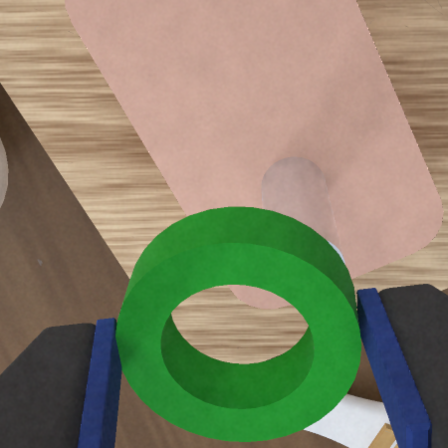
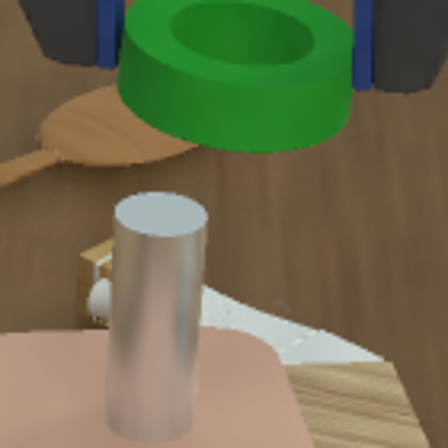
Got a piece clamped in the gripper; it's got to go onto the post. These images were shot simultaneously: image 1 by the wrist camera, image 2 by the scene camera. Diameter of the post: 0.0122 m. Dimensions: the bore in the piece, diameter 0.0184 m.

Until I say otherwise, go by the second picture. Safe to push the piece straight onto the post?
Not yet. Tilt the piece's tail end 3 degrees left, pivoting on its leading end. Move the piece 8 mm left and 10 mm farther from the camera. Then push it straight on.
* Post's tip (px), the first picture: (306, 270)
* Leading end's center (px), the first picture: (240, 307)
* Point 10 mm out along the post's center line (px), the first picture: (311, 305)
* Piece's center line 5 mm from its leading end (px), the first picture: (238, 329)
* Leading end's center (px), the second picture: (232, 98)
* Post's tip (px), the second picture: (161, 214)
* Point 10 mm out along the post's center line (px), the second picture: (165, 146)
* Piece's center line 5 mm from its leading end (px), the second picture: (237, 63)
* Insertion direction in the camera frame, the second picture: [-0.02, 0.92, 0.38]
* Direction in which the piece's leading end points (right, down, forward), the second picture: [-0.08, 0.92, 0.39]
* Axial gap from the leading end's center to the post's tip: 23 mm
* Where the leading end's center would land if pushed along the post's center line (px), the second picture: (222, 256)
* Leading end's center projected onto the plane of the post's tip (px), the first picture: (239, 226)

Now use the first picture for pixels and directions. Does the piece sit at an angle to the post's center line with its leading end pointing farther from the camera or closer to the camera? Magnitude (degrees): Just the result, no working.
0 degrees

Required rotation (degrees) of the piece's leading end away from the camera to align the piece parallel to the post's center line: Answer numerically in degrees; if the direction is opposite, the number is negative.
0
